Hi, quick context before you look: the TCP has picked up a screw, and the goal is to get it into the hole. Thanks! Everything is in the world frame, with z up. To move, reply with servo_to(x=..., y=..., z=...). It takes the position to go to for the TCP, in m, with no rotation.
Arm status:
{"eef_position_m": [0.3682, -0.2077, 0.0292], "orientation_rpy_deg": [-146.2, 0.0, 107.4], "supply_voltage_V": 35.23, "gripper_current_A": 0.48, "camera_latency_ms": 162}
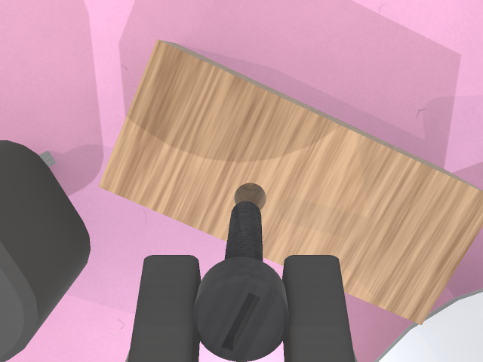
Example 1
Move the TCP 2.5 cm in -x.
servo_to(x=0.3432, y=-0.2077, z=0.0292)
